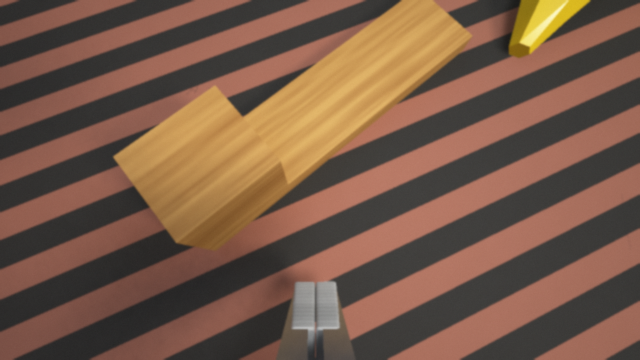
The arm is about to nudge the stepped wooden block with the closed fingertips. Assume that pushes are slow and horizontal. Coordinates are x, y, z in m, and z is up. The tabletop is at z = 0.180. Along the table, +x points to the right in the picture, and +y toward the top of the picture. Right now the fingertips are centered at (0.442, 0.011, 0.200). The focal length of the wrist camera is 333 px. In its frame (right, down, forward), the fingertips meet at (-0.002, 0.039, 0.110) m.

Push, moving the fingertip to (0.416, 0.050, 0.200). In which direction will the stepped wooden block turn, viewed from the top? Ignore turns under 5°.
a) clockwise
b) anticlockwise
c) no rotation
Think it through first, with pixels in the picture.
The push goes from (315, 297) to (243, 183).
In the picture, it goes mostly up.
The center of mass is at (282, 132). Projected to the push's height, it's at (281, 125).
The push's line passes left of the center of mass.
Pushing up, left of the center of mass, turns it clockwise.
Answer: a
